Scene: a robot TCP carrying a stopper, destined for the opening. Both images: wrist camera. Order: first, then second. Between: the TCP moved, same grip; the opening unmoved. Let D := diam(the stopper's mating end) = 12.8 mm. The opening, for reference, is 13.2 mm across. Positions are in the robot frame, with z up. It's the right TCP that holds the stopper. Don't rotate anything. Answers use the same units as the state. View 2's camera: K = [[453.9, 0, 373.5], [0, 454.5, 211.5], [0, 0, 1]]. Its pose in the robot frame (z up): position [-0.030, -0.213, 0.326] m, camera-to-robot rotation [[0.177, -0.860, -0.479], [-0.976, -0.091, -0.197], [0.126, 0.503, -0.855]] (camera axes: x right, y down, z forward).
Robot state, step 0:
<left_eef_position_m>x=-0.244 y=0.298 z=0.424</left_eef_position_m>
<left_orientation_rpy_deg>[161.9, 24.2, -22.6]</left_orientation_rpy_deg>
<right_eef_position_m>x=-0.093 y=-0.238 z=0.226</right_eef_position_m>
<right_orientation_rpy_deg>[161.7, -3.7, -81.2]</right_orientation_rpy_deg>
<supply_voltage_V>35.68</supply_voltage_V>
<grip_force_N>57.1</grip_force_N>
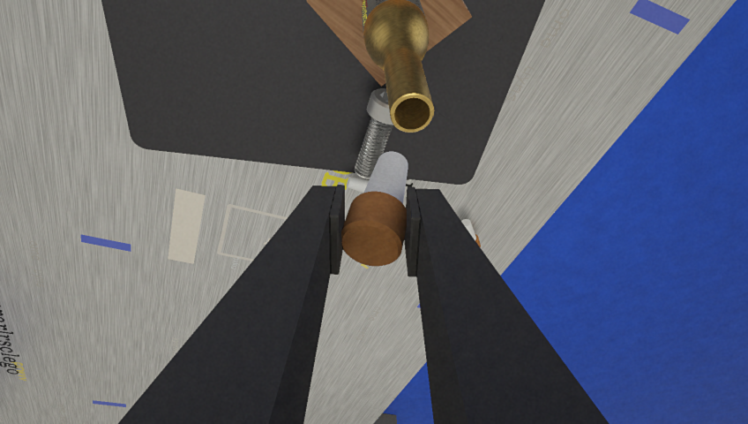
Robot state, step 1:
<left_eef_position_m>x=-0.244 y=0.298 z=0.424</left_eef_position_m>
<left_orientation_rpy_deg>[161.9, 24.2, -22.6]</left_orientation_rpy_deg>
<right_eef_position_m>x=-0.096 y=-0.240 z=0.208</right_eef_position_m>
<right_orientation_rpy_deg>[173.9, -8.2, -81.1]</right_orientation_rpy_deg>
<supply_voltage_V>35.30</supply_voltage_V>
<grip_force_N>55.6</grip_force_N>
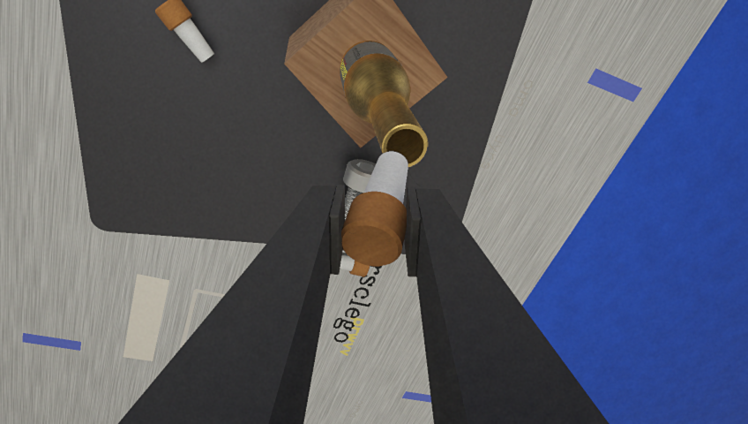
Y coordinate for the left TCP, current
0.298

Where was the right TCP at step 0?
x=-0.093 y=-0.238 z=0.226

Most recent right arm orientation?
[173.9, -8.2, -81.1]
